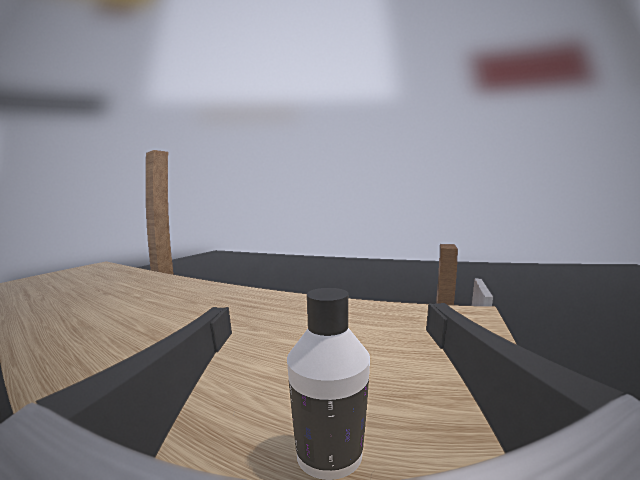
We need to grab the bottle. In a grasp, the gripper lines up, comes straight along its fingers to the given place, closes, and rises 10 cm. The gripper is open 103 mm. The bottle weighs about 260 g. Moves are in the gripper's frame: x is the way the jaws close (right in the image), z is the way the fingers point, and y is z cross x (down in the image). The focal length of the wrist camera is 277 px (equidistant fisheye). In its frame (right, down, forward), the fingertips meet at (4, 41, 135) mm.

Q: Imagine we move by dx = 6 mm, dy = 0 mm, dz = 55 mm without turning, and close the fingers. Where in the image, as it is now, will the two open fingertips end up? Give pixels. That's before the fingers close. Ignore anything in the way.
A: (263, 289) and (408, 286)

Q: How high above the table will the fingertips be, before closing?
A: 163 mm

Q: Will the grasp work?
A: Yes

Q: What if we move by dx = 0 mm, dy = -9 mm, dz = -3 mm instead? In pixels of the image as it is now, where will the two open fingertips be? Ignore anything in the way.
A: (226, 306) and (430, 303)

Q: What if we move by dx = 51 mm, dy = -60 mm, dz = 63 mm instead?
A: (326, 203) and (462, 203)

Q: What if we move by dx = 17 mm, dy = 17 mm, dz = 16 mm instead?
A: (270, 337) and (442, 330)

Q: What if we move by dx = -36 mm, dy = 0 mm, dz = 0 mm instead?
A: (173, 316) and (359, 321)
